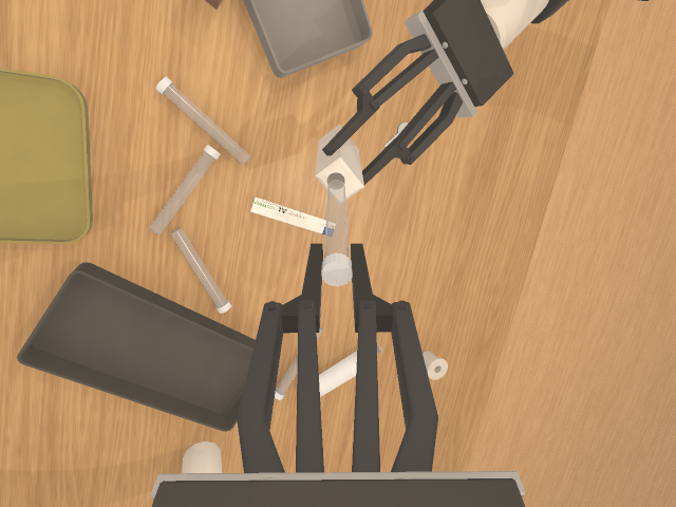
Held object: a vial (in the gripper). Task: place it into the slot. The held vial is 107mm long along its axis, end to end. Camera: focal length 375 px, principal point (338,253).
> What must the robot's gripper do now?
It's lined up and straight, so push it straight in.
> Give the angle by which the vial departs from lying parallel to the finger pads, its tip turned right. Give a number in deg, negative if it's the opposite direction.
0
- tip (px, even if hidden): (336,186)
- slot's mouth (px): (336,181)
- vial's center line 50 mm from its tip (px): (336,219)
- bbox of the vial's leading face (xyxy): [328, 179, 344, 194]
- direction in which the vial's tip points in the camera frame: [-0.01, -0.56, 0.83]
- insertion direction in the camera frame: [-0.01, -0.56, 0.83]
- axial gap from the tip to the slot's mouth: 1.16 cm
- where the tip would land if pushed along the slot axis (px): (336,180)
